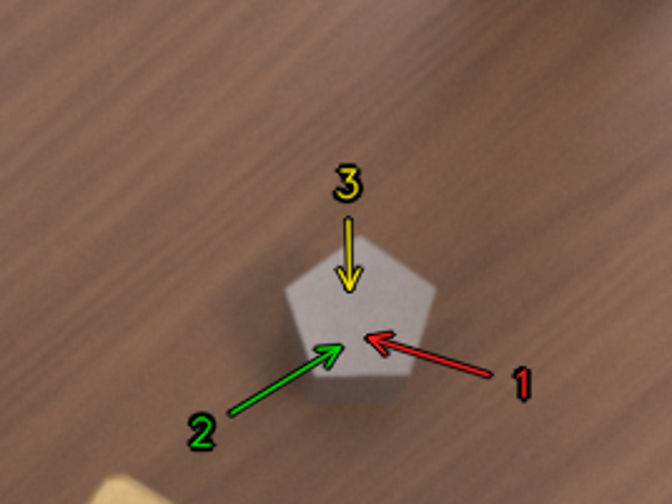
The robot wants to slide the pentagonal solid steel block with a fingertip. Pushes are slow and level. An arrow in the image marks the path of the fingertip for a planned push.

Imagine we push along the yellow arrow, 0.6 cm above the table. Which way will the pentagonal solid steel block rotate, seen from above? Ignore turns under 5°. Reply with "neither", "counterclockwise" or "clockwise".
neither
